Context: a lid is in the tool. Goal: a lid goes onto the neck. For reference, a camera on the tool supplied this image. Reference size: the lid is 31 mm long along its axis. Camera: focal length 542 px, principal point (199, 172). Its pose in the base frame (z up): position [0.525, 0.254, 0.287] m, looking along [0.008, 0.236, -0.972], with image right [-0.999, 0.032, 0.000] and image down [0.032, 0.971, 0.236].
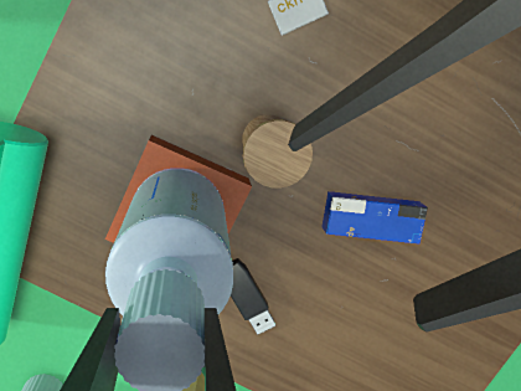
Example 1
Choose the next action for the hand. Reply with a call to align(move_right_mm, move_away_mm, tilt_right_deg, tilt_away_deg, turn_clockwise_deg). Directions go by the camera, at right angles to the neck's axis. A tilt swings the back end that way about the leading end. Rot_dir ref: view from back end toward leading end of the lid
align(0.0, 0.2, 0, 0, 0)

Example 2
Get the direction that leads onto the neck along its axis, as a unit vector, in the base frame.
[0.00, 0.00, -1.00]

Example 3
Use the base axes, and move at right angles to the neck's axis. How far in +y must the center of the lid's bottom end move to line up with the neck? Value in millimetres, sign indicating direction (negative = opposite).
+0.3

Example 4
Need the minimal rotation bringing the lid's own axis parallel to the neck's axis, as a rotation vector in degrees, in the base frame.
[0, 0, 0]

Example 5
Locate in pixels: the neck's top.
(167, 296)

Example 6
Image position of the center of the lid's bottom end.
(166, 304)

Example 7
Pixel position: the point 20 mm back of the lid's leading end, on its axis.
(162, 336)

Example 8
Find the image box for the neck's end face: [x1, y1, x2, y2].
[137, 268, 197, 323]

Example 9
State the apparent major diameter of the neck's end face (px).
60

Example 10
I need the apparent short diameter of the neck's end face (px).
54

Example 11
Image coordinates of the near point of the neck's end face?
(170, 268)

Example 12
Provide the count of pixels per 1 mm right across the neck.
2.9

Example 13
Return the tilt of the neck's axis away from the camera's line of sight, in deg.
27

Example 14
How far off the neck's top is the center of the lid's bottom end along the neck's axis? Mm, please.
6.7 mm

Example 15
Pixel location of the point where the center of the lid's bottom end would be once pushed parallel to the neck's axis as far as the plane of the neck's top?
(167, 295)

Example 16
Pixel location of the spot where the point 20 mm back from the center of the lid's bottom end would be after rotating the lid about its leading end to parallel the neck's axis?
(162, 336)
